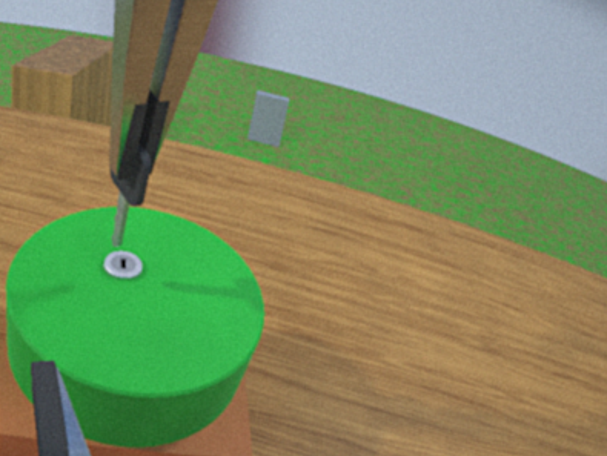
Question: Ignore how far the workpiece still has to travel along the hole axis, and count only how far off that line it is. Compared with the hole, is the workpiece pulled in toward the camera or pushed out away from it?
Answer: Pulled in
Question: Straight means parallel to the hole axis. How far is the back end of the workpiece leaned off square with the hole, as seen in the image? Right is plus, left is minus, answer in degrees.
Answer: 2°
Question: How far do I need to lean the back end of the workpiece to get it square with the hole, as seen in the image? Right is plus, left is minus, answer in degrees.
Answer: -2°
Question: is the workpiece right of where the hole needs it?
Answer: no
